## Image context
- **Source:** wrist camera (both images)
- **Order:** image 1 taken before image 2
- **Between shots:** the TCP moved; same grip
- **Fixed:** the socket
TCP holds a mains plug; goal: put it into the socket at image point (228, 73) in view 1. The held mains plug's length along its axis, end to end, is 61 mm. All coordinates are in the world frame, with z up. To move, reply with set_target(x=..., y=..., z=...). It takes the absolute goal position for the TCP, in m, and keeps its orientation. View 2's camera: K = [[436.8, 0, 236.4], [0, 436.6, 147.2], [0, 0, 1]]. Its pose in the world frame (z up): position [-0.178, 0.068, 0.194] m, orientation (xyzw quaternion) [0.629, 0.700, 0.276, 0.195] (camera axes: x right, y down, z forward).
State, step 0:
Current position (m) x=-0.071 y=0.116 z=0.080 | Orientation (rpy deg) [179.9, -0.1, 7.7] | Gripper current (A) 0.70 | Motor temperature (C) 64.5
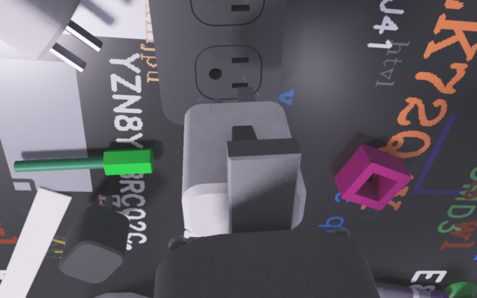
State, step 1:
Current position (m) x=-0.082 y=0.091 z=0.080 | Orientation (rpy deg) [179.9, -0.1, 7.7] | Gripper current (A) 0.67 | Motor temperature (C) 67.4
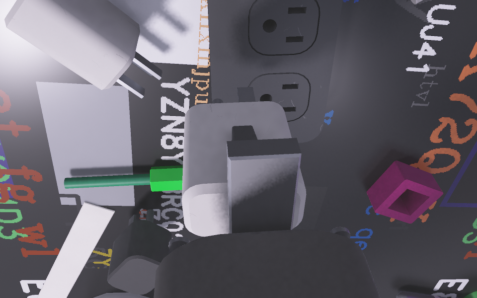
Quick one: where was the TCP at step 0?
x=-0.071 y=0.116 z=0.080
